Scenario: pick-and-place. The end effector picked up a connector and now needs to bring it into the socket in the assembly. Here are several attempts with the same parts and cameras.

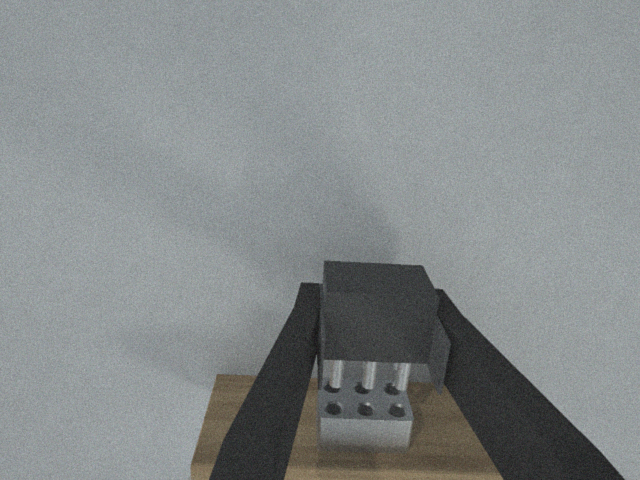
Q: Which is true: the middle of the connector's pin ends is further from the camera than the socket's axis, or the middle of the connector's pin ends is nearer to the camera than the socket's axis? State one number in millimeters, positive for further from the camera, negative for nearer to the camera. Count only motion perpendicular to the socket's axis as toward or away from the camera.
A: 0.0
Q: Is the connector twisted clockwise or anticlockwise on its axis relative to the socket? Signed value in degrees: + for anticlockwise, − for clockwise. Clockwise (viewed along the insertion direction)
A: 0
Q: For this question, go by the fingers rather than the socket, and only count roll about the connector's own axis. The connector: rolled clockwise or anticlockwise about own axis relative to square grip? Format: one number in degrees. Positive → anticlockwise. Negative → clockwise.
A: 0
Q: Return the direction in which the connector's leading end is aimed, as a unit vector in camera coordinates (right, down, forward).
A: [-0.06, 0.93, 0.37]

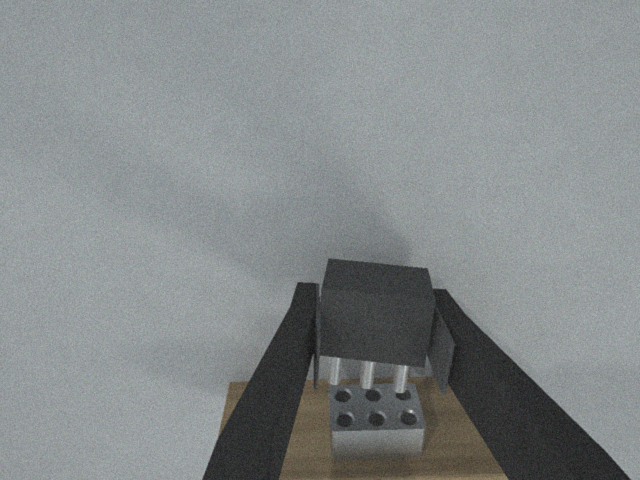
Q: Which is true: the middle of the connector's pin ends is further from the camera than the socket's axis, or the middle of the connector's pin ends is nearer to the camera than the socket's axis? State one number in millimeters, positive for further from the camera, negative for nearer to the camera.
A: 2.7
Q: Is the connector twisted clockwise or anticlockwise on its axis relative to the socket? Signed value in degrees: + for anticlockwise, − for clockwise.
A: -7
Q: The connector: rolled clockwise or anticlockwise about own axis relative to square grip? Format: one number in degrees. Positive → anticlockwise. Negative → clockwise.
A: -7
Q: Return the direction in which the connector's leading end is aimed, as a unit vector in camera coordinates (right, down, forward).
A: [-0.06, 0.93, 0.37]

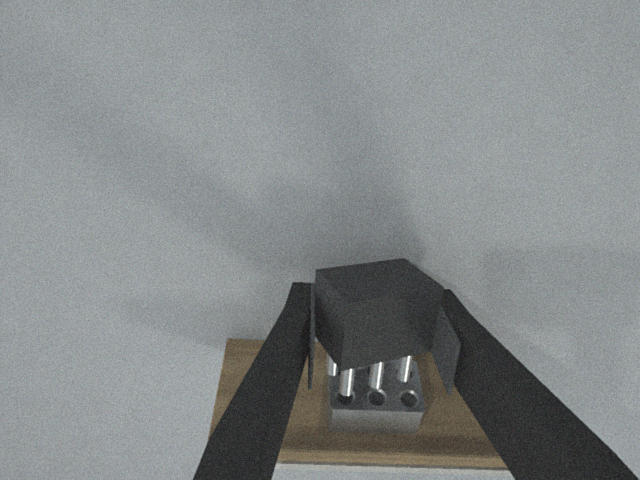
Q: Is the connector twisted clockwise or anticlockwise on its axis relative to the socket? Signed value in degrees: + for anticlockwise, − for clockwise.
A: 22
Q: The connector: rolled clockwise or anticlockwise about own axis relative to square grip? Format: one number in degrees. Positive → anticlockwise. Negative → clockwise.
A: 22
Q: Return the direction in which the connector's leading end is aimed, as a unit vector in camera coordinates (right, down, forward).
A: [-0.06, 0.93, 0.37]

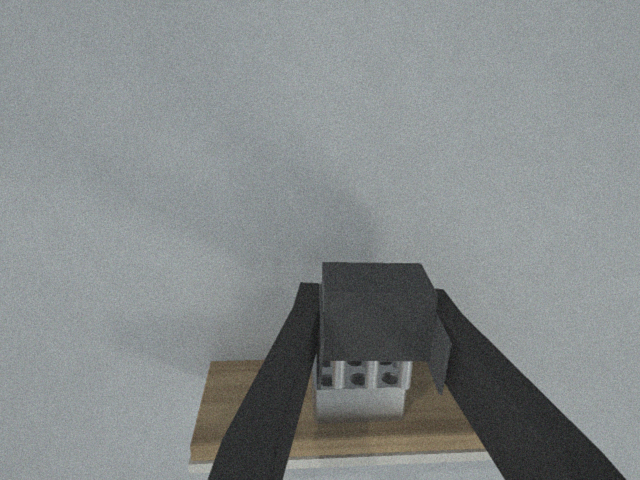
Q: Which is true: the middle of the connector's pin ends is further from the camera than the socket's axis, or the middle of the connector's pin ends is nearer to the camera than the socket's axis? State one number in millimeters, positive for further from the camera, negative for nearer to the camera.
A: -6.8
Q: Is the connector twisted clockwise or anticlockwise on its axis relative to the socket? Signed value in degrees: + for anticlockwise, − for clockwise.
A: -3
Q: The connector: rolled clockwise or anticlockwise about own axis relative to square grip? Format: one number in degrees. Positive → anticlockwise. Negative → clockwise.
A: 0
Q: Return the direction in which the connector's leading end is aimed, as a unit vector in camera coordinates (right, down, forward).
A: [-0.02, 0.94, 0.35]

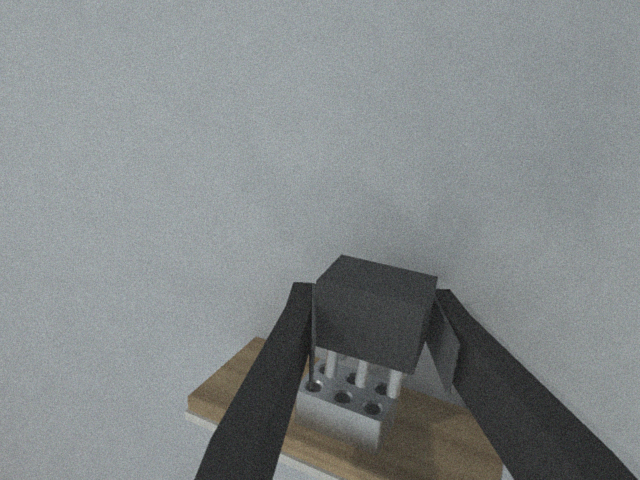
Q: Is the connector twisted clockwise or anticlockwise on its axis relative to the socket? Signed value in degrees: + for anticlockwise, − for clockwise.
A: 4
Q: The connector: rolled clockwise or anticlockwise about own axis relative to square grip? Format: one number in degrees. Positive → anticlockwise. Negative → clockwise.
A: -23
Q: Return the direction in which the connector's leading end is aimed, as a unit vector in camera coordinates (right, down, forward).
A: [-0.08, 0.92, 0.38]

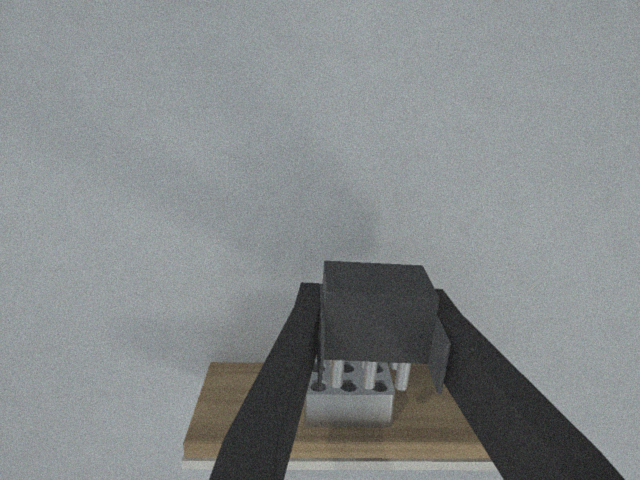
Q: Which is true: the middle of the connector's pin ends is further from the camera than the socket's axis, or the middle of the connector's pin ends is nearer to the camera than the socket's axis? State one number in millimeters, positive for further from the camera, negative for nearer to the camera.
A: -9.7
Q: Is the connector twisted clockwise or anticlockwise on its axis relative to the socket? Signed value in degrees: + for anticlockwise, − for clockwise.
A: 0
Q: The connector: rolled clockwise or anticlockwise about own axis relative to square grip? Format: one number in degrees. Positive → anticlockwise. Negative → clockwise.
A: 0
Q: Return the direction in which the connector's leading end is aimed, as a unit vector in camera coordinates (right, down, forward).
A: [-0.06, 0.93, 0.37]

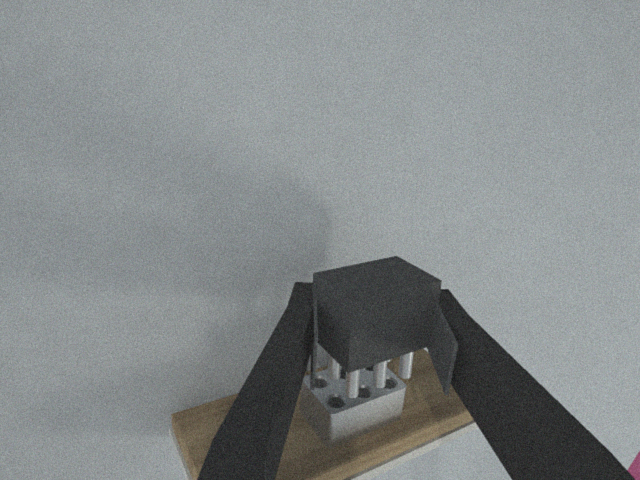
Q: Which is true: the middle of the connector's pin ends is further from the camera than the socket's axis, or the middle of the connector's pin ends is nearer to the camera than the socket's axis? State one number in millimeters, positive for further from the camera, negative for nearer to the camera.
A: -2.3
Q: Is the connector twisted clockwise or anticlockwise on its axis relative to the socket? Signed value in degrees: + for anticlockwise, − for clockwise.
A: -1
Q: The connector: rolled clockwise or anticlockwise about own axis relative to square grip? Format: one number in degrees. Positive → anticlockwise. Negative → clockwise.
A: 29
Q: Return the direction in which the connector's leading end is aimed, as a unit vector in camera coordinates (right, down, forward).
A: [-0.03, 0.94, 0.35]
